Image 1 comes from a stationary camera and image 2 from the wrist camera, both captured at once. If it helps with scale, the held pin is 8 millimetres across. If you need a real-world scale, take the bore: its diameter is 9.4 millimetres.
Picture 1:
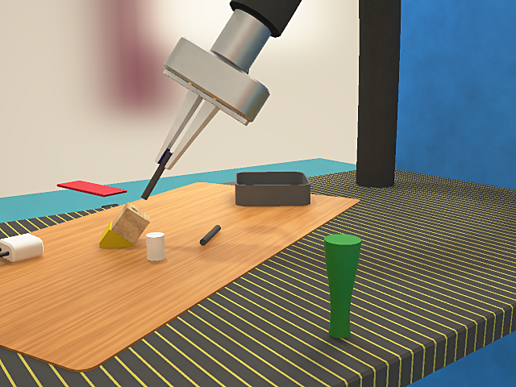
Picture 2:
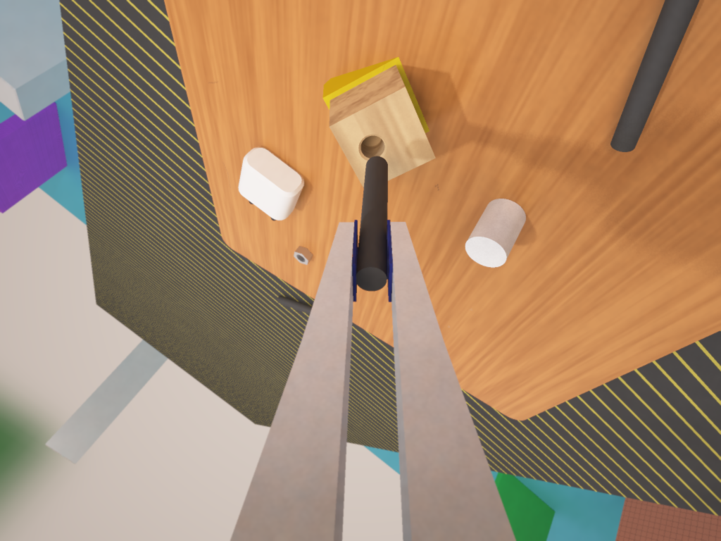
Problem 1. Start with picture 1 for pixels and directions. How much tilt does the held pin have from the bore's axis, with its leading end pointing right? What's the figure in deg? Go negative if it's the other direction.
6
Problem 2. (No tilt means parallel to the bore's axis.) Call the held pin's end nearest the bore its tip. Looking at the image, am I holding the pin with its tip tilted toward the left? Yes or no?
No
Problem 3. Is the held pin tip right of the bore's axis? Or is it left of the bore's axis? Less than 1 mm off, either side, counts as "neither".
neither
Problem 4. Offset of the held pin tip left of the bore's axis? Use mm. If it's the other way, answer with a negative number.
0
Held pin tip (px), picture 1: [143, 198]
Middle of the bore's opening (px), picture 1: [135, 209]
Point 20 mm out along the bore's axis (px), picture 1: [145, 196]
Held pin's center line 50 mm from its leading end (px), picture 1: [165, 161]
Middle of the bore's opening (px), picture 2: [372, 148]
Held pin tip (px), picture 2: [376, 166]
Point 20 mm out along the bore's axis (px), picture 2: [376, 170]
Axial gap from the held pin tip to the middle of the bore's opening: 17 mm
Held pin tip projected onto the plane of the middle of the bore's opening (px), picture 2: [373, 148]
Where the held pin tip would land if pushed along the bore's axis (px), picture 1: [135, 209]
